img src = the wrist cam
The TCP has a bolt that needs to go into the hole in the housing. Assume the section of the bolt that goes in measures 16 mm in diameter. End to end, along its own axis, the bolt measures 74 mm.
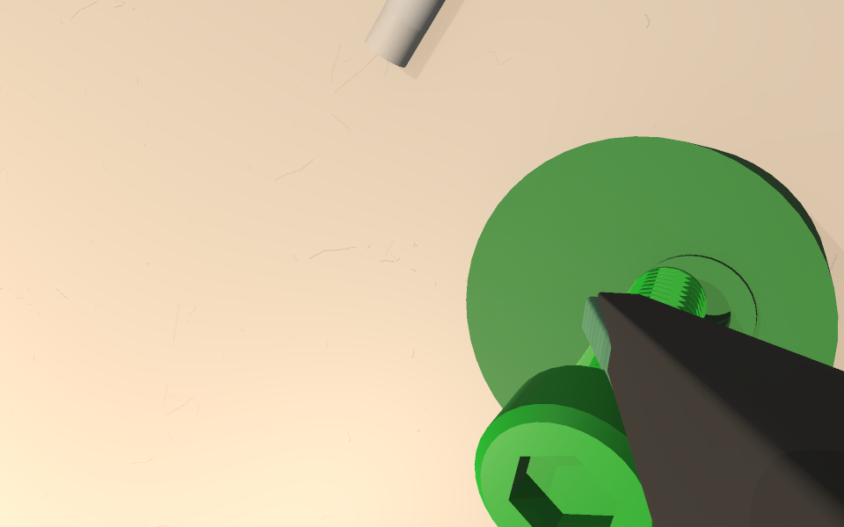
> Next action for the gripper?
Swing the bolt's tail end 10 degrees toward the top of the picture, pivoting on its tip. Shift the bolt 3.0 mm right and 5.3 mm toward the bottom of the picture. Then slide it straight in.
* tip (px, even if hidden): x=668, y=299
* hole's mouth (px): x=690, y=314
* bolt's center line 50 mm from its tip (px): x=610, y=408
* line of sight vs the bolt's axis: 22 degrees
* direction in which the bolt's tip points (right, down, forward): [0.49, -0.29, 0.82]
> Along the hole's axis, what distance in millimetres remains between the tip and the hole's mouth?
Hard to tell from nearly end-on: roughly 3 to 20 mm. A look from the side would settle it.
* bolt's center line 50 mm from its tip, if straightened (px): x=608, y=356
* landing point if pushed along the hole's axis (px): x=677, y=290
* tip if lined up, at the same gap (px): x=681, y=324
